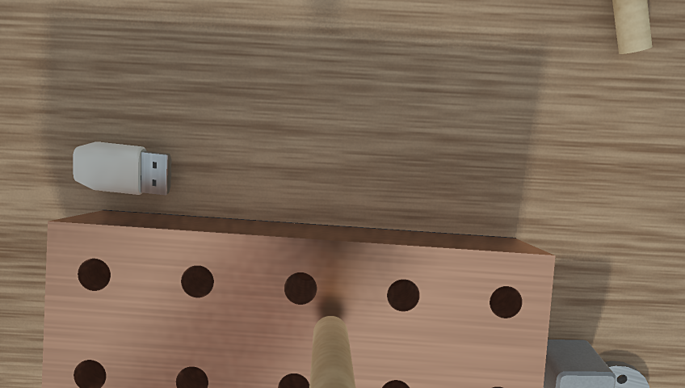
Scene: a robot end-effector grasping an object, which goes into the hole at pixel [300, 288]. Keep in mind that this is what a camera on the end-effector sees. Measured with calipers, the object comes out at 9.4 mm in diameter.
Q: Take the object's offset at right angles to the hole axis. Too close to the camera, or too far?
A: Too far.
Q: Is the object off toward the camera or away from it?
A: away
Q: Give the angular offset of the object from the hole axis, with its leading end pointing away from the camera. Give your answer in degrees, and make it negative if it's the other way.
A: 1
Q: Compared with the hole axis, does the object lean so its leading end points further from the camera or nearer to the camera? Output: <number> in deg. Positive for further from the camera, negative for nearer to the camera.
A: 1
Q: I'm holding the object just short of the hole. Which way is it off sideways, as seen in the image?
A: Right.
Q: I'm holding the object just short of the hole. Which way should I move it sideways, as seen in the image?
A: Left.
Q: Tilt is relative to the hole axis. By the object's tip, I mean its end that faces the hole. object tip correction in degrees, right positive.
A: 2
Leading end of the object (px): [330, 332]
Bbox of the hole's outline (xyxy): [284, 272, 316, 304]
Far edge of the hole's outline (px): [297, 304]
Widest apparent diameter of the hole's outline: 33 px
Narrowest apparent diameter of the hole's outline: 32 px
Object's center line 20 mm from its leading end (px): [331, 358]
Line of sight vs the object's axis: 17°
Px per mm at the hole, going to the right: 3.4
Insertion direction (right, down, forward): [0.00, -0.06, 1.00]
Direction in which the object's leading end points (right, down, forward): [-0.03, -0.04, 1.00]
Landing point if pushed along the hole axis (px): [331, 321]
